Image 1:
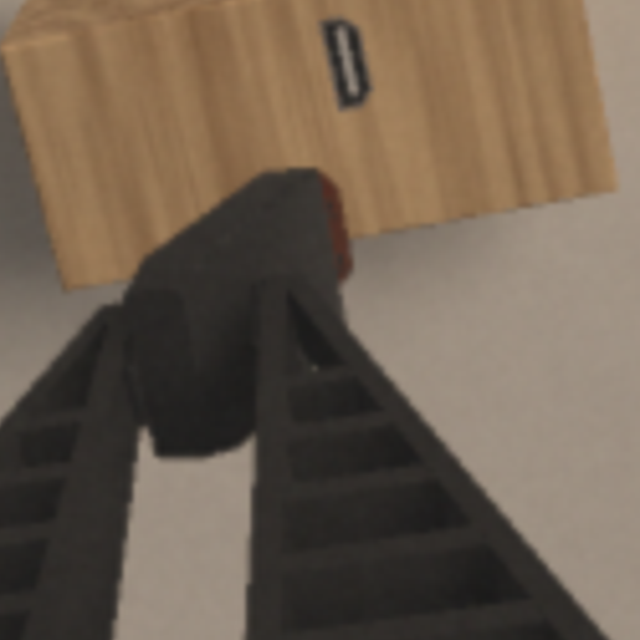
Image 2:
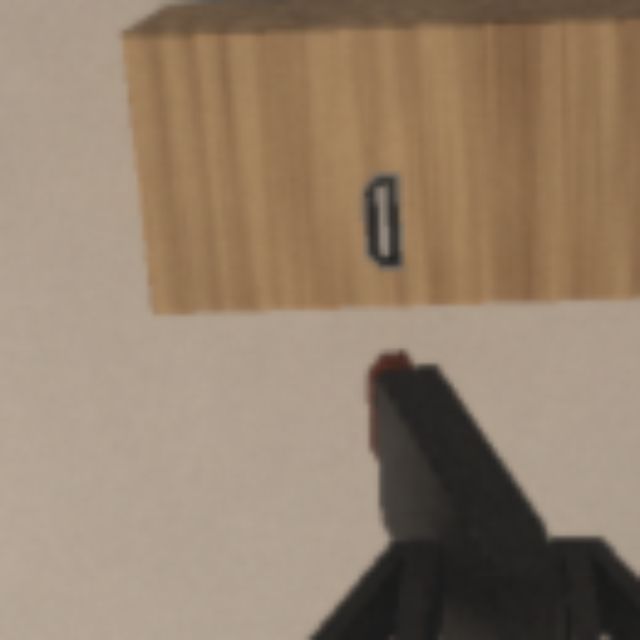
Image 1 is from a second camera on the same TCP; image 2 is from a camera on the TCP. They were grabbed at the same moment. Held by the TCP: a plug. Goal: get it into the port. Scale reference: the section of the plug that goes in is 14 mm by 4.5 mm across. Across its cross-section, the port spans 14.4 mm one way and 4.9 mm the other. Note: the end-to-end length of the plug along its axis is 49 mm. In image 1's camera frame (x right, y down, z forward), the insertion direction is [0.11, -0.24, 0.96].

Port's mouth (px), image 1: x=347, y=62
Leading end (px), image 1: x=329, y=228
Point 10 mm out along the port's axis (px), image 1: x=349, y=81
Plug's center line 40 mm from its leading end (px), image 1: x=202, y=342
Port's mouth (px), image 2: x=382, y=222
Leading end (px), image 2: x=386, y=406
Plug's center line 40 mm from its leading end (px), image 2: x=498, y=596
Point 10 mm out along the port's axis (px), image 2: x=379, y=237
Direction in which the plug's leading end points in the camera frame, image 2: [-0.32, -0.46, 0.83]
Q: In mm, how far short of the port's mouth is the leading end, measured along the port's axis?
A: Hard to tell from this far: roughly 65 to 93 mm. A closer look would help.
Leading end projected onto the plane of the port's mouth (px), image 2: x=411, y=244
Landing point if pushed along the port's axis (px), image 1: x=316, y=46
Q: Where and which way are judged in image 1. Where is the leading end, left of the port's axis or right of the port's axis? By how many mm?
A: Left, 4.7 mm
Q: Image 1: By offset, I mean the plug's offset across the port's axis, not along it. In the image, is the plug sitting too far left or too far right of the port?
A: Left
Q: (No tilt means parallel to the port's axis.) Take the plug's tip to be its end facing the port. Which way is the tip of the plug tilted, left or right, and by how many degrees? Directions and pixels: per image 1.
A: Right, 18 degrees
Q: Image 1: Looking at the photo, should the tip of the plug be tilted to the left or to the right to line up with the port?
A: To the left.
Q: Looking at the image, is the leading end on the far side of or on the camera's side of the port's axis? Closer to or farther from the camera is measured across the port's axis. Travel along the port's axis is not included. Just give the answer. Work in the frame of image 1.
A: Camera's side
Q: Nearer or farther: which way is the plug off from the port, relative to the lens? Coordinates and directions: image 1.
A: Nearer
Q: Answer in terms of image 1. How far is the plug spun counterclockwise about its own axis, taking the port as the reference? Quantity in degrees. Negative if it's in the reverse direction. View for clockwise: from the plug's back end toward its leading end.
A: 0
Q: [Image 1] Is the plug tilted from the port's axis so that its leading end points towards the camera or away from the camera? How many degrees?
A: Away, 7°
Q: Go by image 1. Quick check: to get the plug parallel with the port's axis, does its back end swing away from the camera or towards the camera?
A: Away
